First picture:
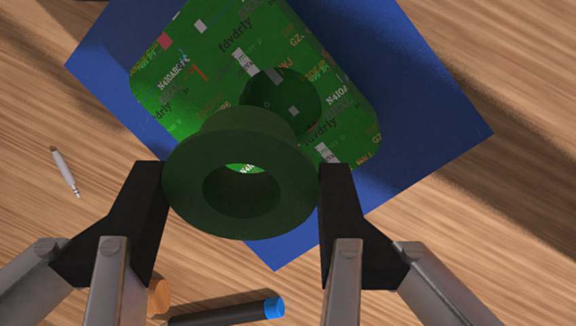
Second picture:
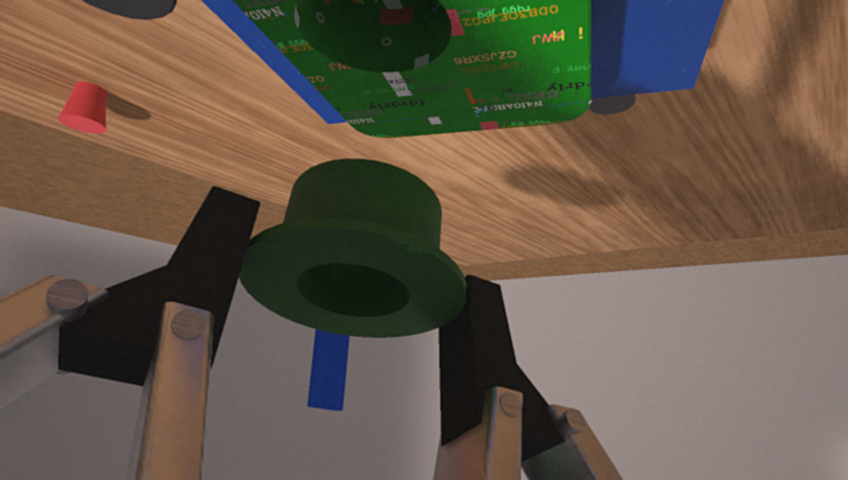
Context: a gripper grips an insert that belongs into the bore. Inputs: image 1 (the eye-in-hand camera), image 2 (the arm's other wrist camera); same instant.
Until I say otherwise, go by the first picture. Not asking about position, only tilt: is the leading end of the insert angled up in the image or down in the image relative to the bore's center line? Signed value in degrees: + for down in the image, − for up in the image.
-17
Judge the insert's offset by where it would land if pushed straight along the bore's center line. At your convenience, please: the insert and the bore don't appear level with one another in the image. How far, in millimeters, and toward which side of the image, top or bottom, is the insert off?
Toward the bottom, 0.6 mm
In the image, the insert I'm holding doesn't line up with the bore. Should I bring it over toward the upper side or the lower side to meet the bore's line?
upper
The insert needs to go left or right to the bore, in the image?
Right
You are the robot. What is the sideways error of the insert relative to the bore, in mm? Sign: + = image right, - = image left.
-2.1 mm
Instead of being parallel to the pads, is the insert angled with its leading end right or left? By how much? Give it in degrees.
0 degrees
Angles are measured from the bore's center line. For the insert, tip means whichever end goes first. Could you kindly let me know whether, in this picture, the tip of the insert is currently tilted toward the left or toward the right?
The tip is tilted toward the left.
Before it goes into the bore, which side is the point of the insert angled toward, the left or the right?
It's angled toward the left.
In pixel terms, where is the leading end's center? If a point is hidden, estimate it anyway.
(247, 148)
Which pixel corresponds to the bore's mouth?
(279, 110)
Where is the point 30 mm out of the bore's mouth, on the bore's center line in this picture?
(264, 131)
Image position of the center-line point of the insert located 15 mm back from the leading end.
(243, 179)
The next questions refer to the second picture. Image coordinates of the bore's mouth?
(373, 28)
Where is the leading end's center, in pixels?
(366, 209)
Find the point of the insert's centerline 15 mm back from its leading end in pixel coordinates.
(357, 267)
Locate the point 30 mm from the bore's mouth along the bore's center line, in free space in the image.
(363, 141)
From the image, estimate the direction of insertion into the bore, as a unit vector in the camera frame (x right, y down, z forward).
[0.06, -0.97, 0.25]
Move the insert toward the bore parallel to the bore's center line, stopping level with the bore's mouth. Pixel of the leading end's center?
(382, 30)
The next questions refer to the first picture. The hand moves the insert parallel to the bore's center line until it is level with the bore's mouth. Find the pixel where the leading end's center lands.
(274, 111)
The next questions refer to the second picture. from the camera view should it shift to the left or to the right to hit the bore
to the left
